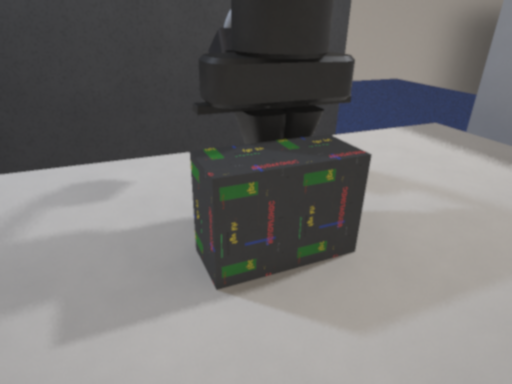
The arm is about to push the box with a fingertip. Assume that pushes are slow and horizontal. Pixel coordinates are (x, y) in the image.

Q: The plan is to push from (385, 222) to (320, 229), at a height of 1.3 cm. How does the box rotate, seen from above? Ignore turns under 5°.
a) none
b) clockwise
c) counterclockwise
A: a
